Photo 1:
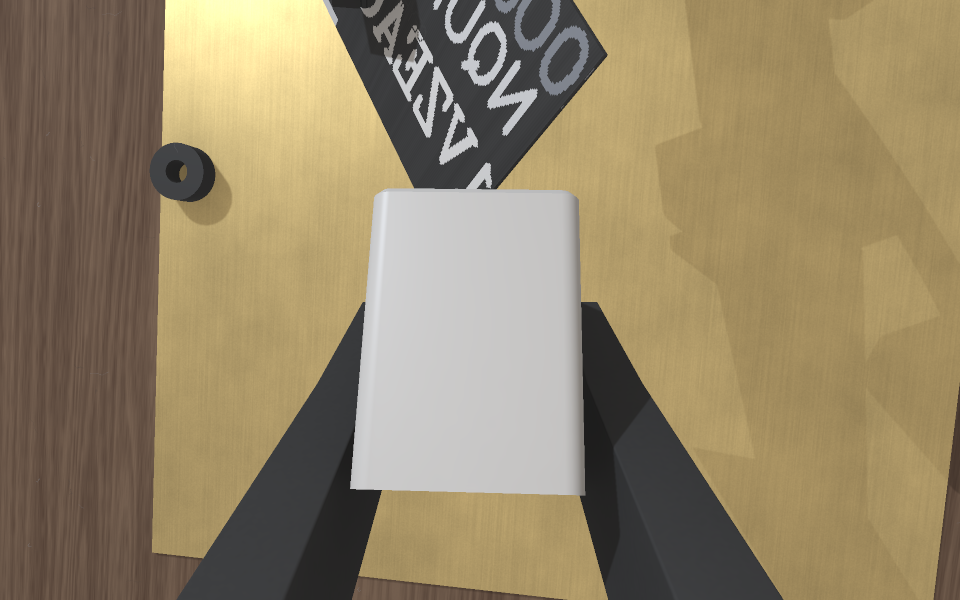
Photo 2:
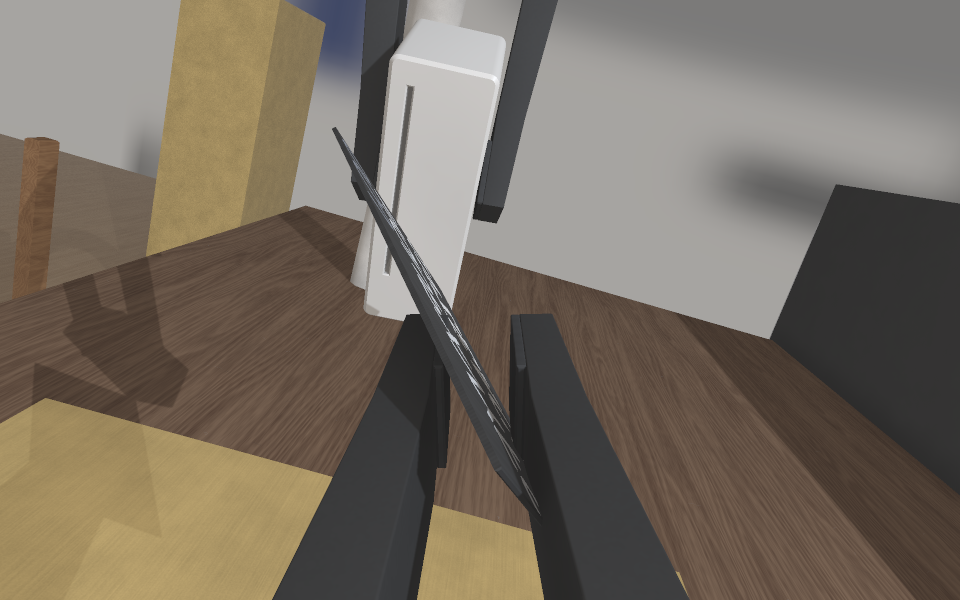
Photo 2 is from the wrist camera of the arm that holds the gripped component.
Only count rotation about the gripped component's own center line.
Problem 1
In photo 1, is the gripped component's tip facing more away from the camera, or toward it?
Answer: toward

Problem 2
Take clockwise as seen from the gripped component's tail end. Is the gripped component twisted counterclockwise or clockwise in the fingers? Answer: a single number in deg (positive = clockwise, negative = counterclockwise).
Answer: -22
